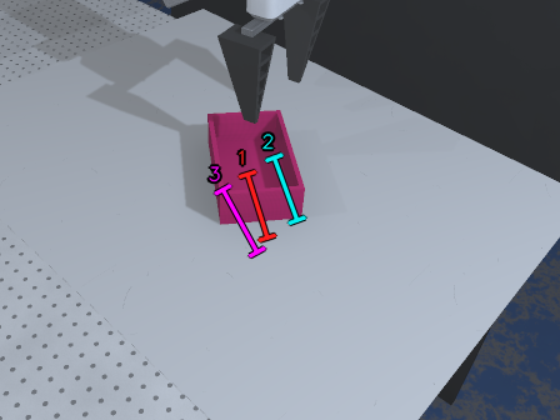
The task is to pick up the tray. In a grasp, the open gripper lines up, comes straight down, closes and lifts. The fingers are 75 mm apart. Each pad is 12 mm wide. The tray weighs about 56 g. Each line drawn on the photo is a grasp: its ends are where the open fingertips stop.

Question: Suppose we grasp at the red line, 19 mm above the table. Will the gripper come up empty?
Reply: No.
